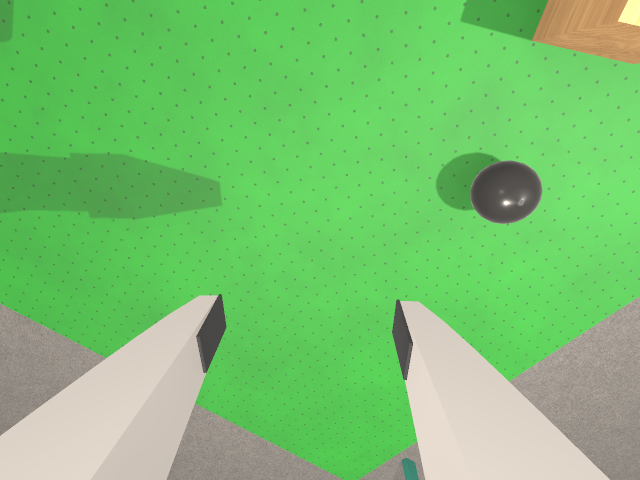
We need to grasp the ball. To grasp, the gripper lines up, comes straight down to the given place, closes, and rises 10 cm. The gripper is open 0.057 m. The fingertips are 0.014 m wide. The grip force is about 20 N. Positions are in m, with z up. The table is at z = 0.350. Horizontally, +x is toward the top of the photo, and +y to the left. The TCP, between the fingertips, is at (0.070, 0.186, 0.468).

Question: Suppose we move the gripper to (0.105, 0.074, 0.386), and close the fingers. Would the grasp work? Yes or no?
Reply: No
